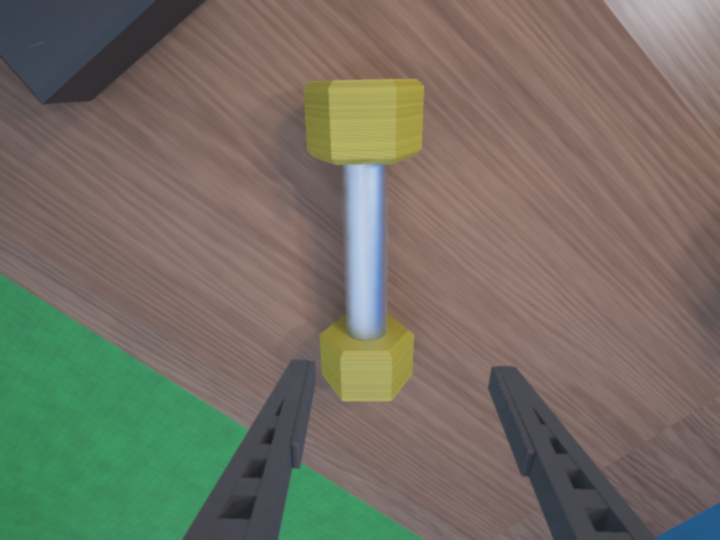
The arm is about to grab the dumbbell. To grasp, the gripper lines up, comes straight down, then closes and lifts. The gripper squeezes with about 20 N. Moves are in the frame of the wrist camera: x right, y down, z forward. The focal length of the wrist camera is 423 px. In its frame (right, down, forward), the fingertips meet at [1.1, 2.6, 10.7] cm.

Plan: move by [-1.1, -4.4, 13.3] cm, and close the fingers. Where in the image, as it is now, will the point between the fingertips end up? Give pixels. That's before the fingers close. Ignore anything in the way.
[358, 238]

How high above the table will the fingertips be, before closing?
1.1 cm

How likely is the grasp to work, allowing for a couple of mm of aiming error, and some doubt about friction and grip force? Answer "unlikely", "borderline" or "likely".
likely
